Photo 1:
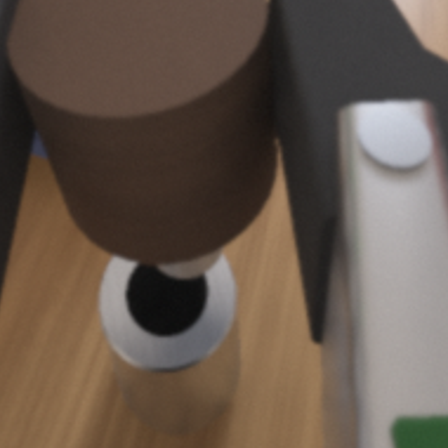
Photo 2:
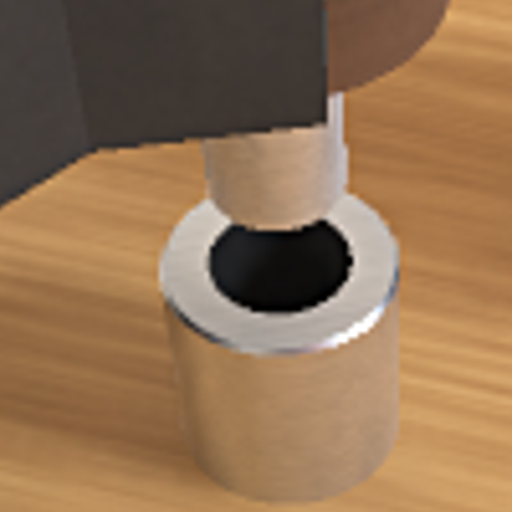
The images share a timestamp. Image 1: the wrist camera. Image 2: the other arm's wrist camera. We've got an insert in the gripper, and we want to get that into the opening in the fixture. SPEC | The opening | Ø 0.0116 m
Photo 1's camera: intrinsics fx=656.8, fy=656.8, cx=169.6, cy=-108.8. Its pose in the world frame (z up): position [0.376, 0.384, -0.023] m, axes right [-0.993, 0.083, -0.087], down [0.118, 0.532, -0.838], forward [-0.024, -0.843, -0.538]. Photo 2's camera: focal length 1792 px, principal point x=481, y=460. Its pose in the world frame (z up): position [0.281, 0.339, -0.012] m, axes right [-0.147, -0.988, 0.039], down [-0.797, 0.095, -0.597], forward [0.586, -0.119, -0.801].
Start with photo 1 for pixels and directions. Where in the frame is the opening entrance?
x=166, y=290
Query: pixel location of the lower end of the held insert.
x=186, y=239
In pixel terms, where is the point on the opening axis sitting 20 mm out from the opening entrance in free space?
x=152, y=207
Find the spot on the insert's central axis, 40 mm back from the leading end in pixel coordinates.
x=136, y=10
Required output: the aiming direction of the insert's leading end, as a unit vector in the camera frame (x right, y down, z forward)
[0.13, 0.83, 0.54]
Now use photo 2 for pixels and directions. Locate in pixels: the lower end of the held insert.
x=276, y=185
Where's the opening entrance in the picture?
x=280, y=260
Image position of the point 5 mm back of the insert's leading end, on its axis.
x=272, y=133
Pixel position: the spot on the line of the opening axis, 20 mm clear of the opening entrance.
x=265, y=68
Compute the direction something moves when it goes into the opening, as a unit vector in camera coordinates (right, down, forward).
[-0.04, 0.60, 0.80]
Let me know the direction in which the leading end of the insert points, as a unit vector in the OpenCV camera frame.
[-0.04, 0.63, 0.77]
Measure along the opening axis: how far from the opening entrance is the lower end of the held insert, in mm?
12.0 mm
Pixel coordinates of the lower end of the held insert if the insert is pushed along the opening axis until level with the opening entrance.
x=284, y=294
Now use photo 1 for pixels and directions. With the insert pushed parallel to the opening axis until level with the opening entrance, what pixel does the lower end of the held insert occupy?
x=193, y=287
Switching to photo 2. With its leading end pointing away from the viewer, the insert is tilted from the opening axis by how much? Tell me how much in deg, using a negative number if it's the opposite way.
-3
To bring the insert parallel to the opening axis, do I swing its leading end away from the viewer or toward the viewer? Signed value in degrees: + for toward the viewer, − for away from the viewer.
-3
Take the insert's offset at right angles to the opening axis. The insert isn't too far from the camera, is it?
No, it isn't.
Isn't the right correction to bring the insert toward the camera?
No
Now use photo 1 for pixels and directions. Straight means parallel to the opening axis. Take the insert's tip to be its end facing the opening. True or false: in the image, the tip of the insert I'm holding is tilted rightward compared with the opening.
True
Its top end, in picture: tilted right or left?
left
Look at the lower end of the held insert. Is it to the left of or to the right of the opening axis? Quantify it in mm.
right, 3.7 mm
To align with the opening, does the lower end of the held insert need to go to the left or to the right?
left
